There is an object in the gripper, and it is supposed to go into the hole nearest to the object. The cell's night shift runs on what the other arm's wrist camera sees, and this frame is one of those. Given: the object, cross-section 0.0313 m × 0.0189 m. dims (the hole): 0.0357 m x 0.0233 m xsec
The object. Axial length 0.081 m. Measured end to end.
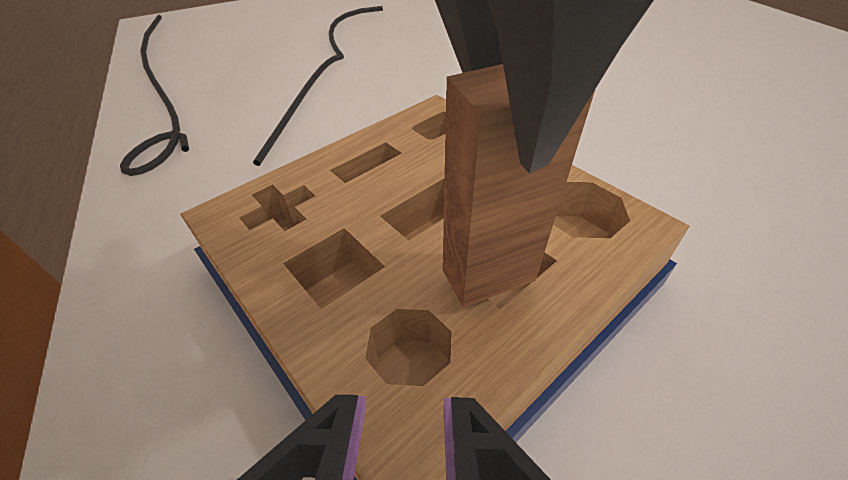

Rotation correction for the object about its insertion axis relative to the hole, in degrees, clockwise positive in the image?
-19
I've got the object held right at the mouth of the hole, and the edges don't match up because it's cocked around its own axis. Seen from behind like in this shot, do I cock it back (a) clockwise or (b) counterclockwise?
b
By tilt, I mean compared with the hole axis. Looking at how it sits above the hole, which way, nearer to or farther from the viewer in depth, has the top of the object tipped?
Toward the viewer
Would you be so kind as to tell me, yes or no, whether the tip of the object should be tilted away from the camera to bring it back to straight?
No
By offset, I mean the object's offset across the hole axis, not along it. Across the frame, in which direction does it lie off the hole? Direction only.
left
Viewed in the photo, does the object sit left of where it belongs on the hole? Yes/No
Yes
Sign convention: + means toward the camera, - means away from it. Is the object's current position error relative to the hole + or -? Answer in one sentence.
The error is +.
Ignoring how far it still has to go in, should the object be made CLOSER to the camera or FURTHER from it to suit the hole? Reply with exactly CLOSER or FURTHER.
FURTHER
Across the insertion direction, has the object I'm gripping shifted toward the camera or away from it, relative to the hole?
It has shifted toward the camera.
